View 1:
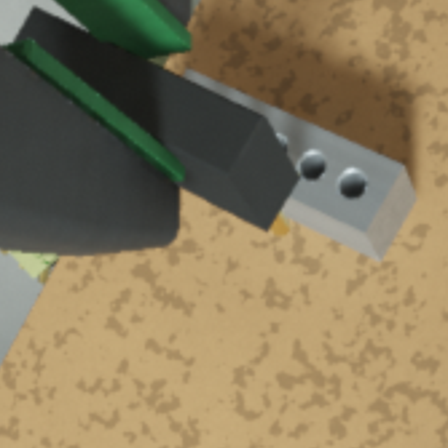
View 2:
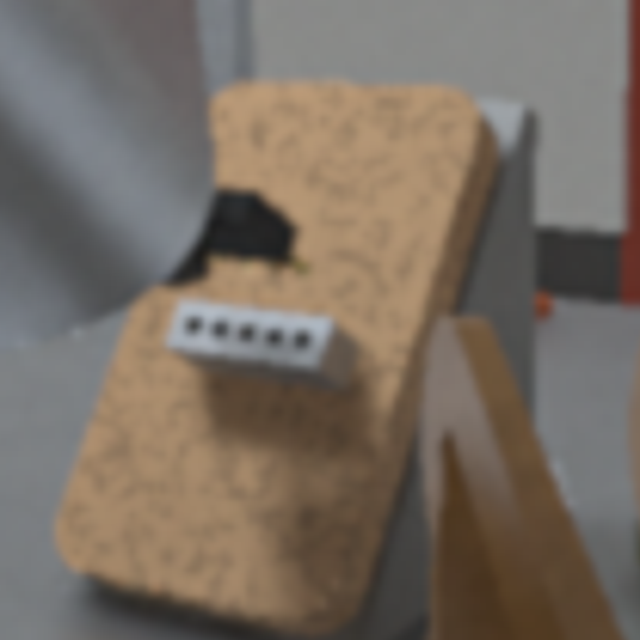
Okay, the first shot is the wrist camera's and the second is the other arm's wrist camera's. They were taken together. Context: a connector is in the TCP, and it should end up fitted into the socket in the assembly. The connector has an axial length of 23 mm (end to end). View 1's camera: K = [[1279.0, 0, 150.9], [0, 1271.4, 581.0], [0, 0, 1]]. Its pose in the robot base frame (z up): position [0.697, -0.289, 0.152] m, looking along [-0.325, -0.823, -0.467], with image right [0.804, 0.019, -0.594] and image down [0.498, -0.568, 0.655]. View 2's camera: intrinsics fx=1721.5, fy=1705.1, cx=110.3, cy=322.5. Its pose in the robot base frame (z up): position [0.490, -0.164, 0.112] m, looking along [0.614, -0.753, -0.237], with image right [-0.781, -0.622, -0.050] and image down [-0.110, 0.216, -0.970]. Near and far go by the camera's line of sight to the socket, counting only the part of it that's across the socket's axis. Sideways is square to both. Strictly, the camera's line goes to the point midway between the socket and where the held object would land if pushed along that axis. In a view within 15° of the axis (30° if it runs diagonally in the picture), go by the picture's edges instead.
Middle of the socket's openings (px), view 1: (273, 148)
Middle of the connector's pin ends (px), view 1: (202, 186)
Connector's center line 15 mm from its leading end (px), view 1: (156, 125)
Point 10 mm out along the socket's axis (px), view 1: (249, 110)
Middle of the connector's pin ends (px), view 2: (249, 263)
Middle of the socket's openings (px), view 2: (246, 332)
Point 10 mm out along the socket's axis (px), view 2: (214, 307)
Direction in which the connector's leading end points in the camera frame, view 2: [0.53, 0.38, 0.76]
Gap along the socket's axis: 8 mm
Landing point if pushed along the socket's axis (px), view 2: (272, 284)
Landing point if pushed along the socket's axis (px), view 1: (222, 211)

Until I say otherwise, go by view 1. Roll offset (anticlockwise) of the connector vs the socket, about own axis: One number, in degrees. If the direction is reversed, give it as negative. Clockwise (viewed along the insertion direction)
-1

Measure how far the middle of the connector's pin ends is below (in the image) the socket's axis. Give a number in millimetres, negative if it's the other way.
+6

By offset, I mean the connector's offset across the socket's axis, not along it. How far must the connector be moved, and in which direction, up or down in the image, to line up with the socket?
6 mm up

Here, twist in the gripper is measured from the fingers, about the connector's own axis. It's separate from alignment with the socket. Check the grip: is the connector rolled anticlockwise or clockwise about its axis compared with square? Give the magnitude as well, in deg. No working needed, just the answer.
29° clockwise
